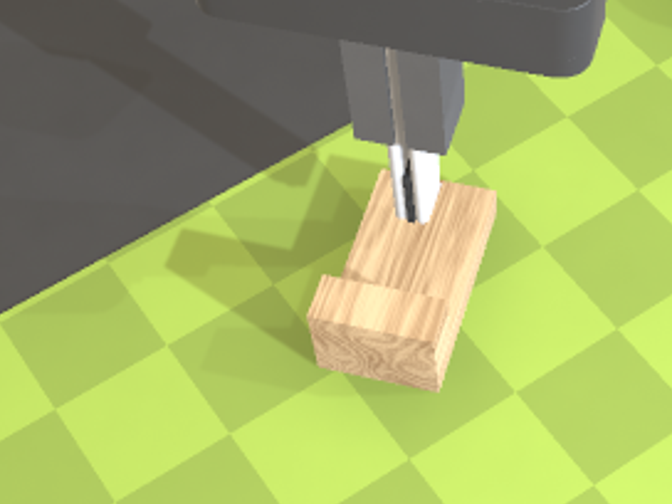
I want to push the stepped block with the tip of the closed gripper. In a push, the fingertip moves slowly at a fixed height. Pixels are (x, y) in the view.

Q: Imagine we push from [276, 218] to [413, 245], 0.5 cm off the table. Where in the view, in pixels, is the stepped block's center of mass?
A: [401, 288]

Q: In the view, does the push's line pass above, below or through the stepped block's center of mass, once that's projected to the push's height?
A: Above it

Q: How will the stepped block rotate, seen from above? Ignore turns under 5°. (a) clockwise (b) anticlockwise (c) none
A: a
